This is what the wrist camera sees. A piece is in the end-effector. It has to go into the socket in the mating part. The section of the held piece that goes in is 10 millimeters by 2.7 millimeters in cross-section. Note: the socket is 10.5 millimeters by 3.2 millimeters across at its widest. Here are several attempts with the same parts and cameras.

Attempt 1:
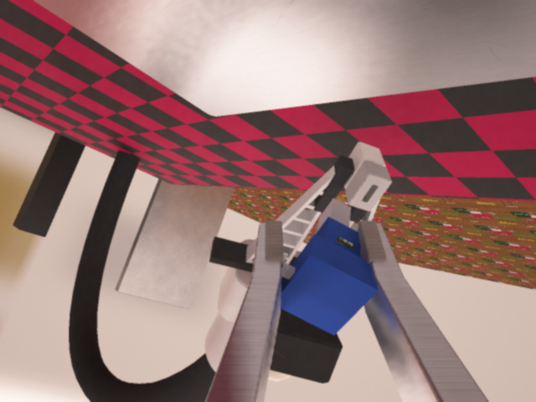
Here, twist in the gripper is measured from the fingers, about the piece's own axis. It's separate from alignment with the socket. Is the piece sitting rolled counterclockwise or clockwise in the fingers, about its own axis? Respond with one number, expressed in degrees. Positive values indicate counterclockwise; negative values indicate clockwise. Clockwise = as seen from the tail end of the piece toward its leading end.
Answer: -25

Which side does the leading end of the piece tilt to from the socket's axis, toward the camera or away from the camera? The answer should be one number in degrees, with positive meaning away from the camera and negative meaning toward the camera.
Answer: 10

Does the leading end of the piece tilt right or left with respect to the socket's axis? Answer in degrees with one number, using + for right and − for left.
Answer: 10

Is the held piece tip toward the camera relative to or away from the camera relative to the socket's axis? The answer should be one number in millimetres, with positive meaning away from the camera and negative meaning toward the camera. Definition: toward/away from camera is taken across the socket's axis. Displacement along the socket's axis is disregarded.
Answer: -5.8

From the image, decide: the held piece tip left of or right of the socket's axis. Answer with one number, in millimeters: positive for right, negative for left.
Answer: -15.1
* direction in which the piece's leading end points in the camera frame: [0.21, -0.54, 0.82]

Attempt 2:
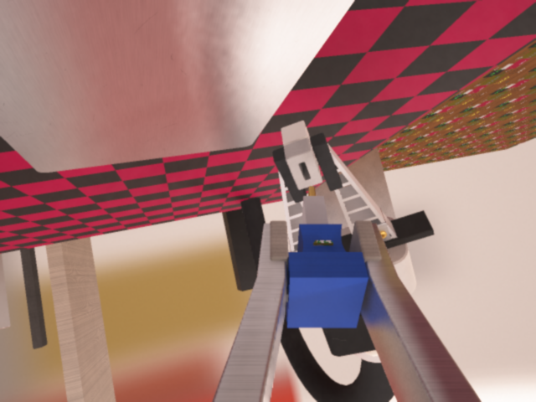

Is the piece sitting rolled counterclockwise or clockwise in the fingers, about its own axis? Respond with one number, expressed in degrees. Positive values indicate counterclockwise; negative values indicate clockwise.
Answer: 0

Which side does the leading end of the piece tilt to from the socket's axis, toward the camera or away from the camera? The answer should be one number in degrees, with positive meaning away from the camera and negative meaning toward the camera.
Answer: 1

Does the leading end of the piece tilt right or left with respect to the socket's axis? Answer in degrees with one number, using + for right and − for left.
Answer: 3

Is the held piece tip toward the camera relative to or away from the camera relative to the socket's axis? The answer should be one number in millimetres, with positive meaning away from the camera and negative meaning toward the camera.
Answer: 3.6

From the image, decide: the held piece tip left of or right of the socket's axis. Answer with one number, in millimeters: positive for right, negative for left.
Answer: 0.6
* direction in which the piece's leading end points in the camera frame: [0.00, -0.64, 0.77]

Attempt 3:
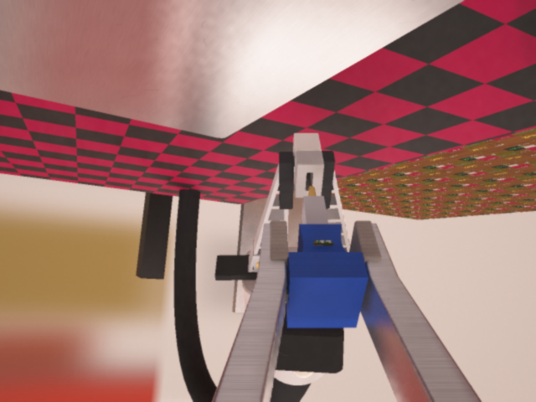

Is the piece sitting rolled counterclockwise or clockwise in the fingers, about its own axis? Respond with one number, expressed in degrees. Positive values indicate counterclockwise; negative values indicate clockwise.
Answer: 0

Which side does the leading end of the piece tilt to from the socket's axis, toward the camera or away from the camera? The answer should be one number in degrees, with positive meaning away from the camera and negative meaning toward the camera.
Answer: 0

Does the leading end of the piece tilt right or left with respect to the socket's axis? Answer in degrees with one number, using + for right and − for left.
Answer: 0

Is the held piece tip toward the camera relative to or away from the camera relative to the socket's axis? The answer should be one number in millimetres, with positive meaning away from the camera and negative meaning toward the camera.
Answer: 0.0

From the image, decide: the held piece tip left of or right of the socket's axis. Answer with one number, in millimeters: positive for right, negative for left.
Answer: 0.0
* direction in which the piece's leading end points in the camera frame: [0.00, -0.64, 0.77]

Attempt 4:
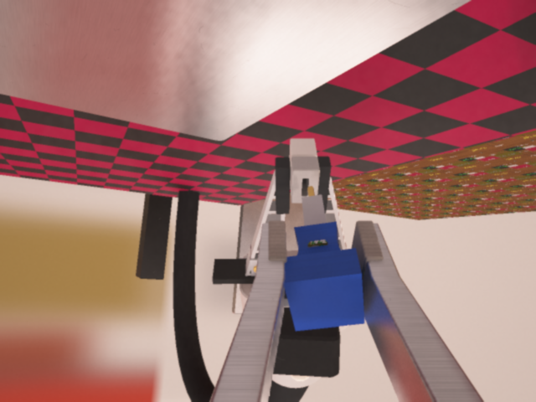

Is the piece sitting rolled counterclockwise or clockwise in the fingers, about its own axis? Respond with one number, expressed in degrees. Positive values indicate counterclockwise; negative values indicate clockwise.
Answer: 11

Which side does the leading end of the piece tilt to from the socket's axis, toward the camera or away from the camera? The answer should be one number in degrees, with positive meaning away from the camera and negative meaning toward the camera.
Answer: 0

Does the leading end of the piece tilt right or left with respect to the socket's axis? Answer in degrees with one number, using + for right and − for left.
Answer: 0

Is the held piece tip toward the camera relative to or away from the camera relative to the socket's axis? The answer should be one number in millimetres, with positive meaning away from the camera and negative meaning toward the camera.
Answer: -2.3

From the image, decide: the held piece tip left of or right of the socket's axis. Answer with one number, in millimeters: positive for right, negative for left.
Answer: 2.5
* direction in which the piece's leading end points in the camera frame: [0.00, -0.64, 0.77]

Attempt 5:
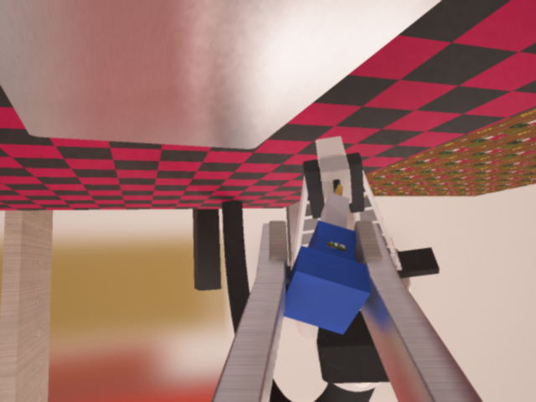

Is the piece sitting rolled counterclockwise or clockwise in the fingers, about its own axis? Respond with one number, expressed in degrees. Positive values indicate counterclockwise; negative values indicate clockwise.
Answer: -11

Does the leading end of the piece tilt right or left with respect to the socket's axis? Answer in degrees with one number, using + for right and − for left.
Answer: 13

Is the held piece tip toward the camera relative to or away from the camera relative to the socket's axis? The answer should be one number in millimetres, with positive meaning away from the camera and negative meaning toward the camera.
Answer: 0.1

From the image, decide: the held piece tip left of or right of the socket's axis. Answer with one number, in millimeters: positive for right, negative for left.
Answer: 0.0
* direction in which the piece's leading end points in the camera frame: [0.22, -0.66, 0.72]
